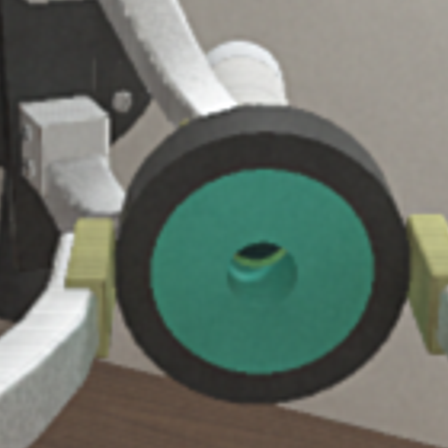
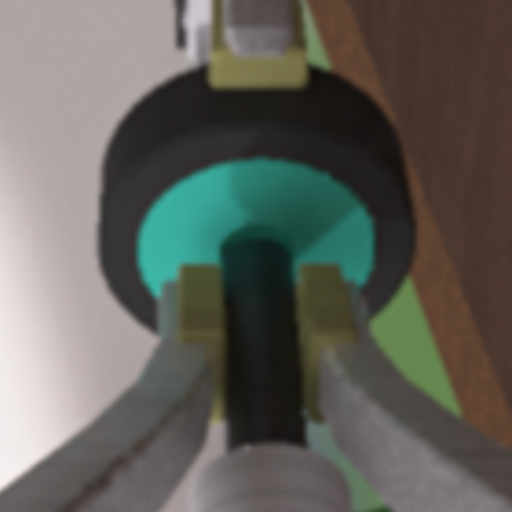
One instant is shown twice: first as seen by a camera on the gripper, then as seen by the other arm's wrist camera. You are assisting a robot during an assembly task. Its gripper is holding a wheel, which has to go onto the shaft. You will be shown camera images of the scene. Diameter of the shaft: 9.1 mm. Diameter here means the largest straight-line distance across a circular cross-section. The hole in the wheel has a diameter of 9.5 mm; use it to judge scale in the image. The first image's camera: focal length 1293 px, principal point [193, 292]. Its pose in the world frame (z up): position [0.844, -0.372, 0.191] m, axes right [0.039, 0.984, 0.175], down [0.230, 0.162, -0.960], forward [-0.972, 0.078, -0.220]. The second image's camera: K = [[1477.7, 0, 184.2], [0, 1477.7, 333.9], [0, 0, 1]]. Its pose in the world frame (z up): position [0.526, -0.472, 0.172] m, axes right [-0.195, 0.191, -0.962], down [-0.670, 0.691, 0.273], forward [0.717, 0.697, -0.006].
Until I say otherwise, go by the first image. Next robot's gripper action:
It's lined up and straight, so slide it straight on.
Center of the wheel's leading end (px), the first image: [257, 236]
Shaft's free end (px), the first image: [256, 231]
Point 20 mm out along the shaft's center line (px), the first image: [264, 288]
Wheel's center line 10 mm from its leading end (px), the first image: [260, 264]
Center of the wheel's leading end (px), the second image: [256, 253]
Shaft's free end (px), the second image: [257, 264]
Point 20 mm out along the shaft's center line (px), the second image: [252, 162]
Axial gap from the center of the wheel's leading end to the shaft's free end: 2.1 mm
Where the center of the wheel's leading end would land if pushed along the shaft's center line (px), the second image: [257, 264]
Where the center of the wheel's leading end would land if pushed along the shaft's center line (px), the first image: [256, 231]
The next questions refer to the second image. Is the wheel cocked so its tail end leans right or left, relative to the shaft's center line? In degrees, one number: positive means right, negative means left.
0.0
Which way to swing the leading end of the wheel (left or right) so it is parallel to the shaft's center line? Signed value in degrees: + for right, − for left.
0.0
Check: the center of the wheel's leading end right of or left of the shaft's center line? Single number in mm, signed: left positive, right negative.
0.0
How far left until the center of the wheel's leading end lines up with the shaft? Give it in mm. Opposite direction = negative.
0.0
